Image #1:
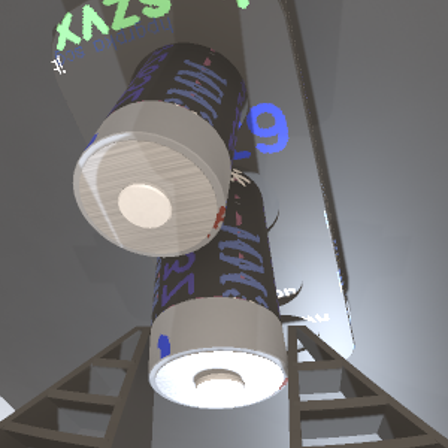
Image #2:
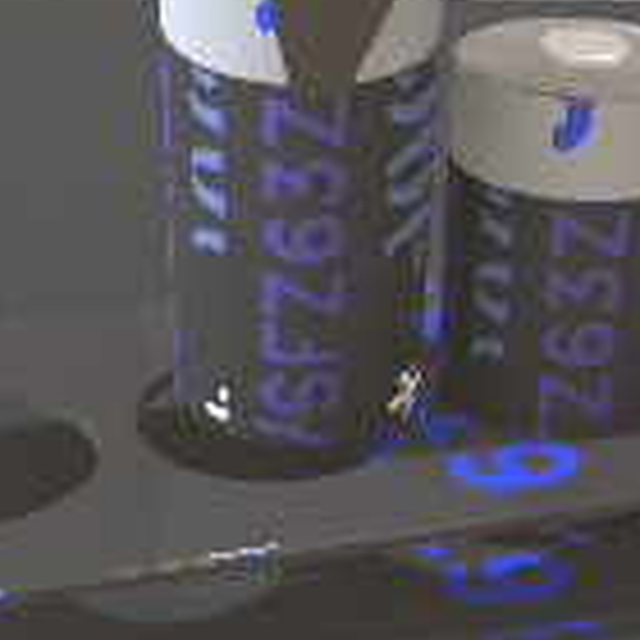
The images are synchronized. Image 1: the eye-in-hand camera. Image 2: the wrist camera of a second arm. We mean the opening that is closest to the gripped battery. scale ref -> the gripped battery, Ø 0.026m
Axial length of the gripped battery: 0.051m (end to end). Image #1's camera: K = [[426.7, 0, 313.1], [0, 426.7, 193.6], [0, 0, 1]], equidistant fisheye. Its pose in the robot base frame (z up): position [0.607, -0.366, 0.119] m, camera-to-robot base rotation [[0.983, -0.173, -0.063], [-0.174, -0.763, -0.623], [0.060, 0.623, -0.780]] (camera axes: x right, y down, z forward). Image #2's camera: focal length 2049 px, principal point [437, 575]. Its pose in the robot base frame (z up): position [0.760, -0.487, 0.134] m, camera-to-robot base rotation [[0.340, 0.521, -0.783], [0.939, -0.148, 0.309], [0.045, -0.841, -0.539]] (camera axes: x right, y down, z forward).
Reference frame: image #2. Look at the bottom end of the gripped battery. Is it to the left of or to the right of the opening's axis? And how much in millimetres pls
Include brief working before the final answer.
Tip at [297, 376], opening at [270, 414]
Gap along the axis ≈ 2.8 mm
Pushed straight in, it lands at [297, 400]
Its miss has a component of 27.3 px right
Scale that way ≈ 9.49 px/mm
Offset = 27.3 / 9.49 = 2.9 mm
Answer: Right, 2.9 mm
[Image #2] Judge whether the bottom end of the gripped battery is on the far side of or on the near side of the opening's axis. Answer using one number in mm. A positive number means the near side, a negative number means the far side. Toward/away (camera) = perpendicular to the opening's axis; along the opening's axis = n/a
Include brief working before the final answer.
Image #2: tip at [297, 376], opening at [270, 414]
Image #1: tip at [213, 205], opening at [227, 207]
Let g be the gap along the axis, d the offset away from image #2's camera, and s the offset to the right in image #2
s ≈ 2.9 mm
In image #2 it looks 4.0 mm out along the axis: 0.88 g + 0.47 d = 4.0
In image #1 it looks -3.5 mm across the axis (right is positive): -0.99 d - 0.13 s = -3.5
Solving: g = 2.9 mm, d = 3.2 mm
Answer: -3.2
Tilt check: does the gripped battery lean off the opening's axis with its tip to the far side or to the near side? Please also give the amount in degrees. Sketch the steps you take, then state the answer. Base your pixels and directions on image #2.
Tip at [297, 376]
20 mm back along its center line: [299, 209]
If it were straight, that would be at [299, 198]
The difference has a component of 9.4 px to the near side
At about 3.9 px/mm, that's 9.4 / 3.9 = 2.4 mm
Its rear end leans asin(2.4 / 20) = 7° that way, so its tip points to the far side
Answer: Far side, 7°
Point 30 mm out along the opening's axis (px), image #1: [215, 296]
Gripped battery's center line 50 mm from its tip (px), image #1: [219, 383]
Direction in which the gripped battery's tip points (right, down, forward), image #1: [-0.18, -0.62, 0.76]
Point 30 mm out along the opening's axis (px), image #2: [270, 141]
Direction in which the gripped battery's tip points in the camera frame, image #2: [-0.05, 0.77, 0.64]
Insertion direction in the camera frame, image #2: [-0.04, 0.84, 0.54]
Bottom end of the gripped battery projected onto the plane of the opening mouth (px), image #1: [214, 198]
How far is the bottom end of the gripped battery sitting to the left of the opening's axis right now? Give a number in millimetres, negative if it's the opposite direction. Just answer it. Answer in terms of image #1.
3.6
